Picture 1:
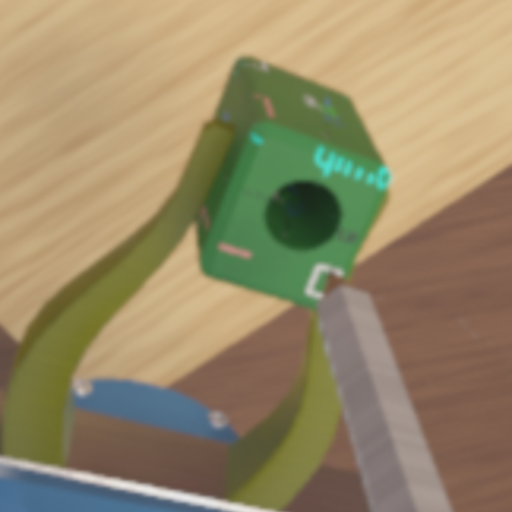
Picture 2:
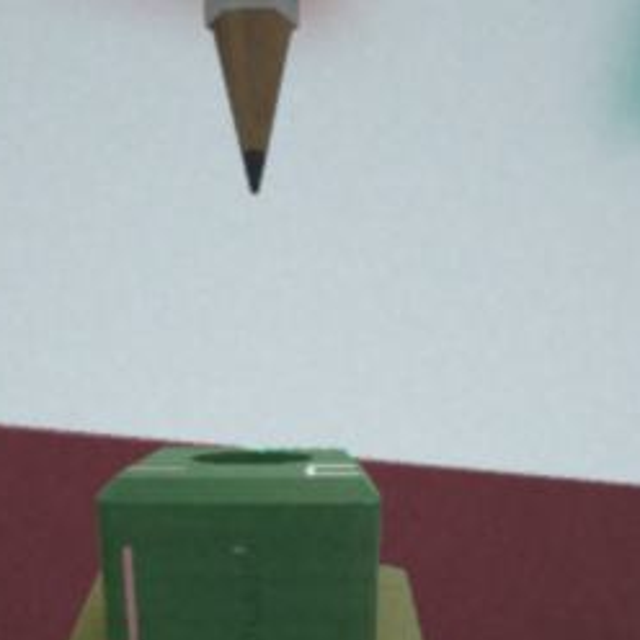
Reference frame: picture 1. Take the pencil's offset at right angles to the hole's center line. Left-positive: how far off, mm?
-2 mm
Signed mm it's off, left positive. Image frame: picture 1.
-2 mm
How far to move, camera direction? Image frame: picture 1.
1 mm away from the camera.
